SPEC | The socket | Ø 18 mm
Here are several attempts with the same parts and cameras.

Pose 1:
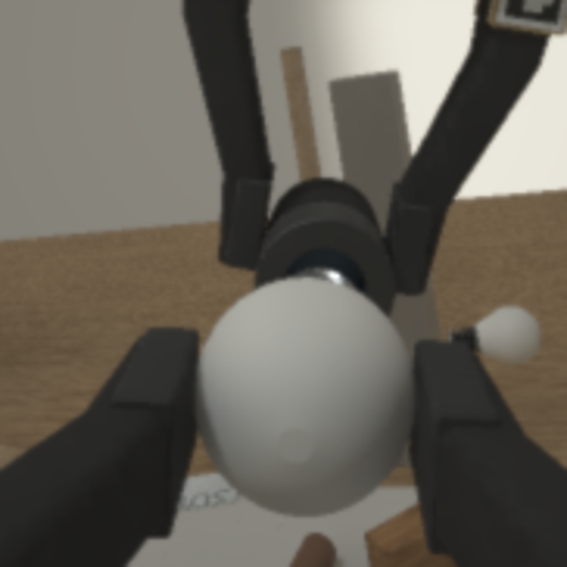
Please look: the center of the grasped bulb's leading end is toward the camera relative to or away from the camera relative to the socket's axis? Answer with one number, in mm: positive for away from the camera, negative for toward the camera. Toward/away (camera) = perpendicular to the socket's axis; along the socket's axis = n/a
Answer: -1.3
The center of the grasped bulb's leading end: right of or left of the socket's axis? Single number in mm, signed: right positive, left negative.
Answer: -1.1
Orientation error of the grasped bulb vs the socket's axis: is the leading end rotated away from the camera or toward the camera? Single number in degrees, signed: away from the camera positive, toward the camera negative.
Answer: 0
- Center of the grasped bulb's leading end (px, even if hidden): x=318, y=309
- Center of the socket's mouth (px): x=324, y=289

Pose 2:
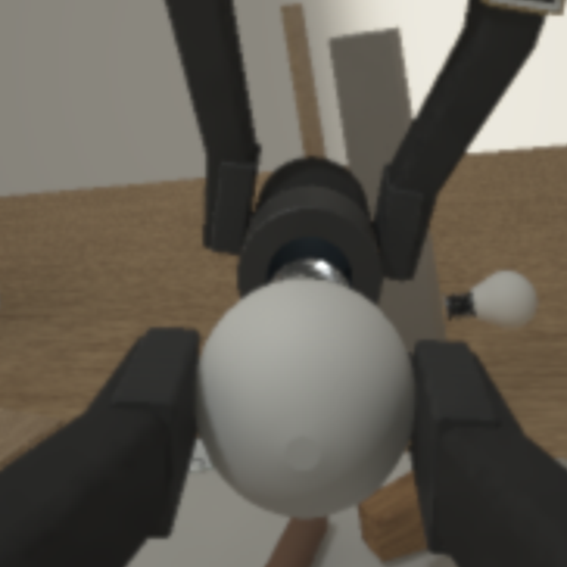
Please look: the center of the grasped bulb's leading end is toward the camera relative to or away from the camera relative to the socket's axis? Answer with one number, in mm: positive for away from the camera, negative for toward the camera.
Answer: 0.0
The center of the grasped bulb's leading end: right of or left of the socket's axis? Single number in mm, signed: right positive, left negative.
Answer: 0.0
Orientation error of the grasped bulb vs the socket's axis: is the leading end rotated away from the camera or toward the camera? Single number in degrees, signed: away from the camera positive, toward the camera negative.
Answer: 0
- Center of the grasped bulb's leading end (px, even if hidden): x=308, y=299
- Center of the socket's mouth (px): x=309, y=278
